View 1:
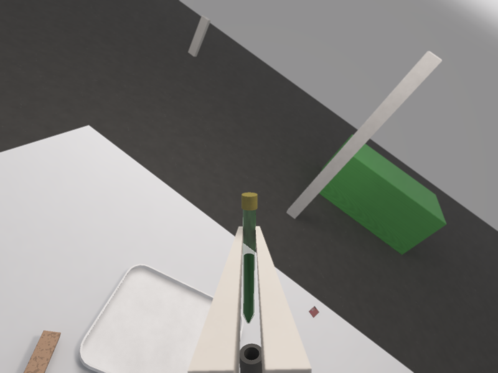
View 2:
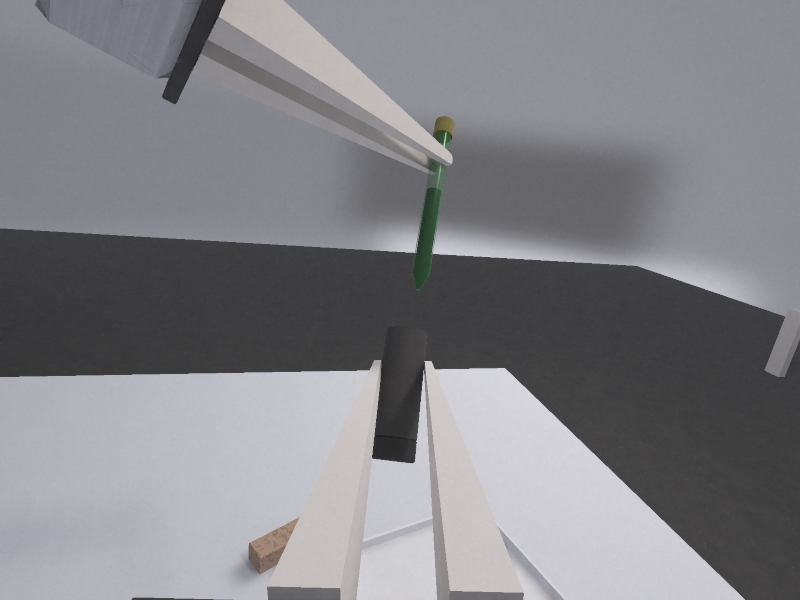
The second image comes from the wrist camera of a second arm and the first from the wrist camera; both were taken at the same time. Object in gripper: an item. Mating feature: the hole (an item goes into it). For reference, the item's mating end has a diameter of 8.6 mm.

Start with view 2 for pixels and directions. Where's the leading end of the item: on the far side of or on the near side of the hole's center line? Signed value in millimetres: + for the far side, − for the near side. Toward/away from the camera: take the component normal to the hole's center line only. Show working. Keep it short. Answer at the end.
View 2: tip at (418, 289), hole at (406, 332)
View 1: tip at (248, 322), hole at (251, 353)
Let g be the gap along the axis, d the offset away from view 2's camera, and s the offset to the right in view 2
s ≈ 3.0 mm
In view 2 it looks 20.4 mm out along the axis: 0.96 g - 0.28 d = 20.4
In view 1 it looks -1.8 mm across the axis (right is positive): -0.78 d + 0.63 s = -1.8
Solving: g = 22.6 mm, d = 4.7 mm
Final answer: 4.7

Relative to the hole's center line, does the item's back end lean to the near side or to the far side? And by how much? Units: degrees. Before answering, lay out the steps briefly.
Tip at (418, 289)
50 mm back along its center line: (432, 198)
If it were straight, that would be at (427, 198)
The difference has a component of 0.1 px to the far side
At about 1.11 px/mm, that's 0.1 / 1.11 = 0.1 mm
Its back end leans asin(0.1 / 50) = 0° that way
Final answer: 0 degrees

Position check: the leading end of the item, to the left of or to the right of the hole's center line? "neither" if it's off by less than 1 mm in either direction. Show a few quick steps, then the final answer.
Tip at (418, 289), hole at (406, 332)
Gap along the axis ≈ 22.6 mm
Pushed straight in, it lands at (413, 336)
Its miss has a component of 6.8 px right
Scale that way ≈ 2.25 px/mm
Offset = 6.8 / 2.25 = 3.0 mm
Final answer: Right

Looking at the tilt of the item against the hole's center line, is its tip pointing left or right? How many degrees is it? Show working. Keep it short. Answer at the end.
Tip at (418, 289)
50 mm back along its center line: (432, 198)
If it were straight, that would be at (427, 198)
The difference has a component of 4.9 px right
At about 1.99 px/mm, that's 4.9 / 1.99 = 2.5 mm
Its back end leans asin(2.5 / 50) = 3° that way, so its tip points left
Final answer: 3 degrees left
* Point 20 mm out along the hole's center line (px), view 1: (251, 331)
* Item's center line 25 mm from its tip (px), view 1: (248, 293)
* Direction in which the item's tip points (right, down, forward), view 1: [-0.01, 0.97, 0.24]
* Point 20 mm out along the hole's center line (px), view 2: (411, 290)
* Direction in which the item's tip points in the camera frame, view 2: [-0.16, 0.92, -0.34]
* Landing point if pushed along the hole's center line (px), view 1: (249, 347)

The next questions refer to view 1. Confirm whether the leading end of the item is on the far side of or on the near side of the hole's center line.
Far side

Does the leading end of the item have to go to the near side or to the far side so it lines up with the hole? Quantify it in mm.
5.3 mm to the near side
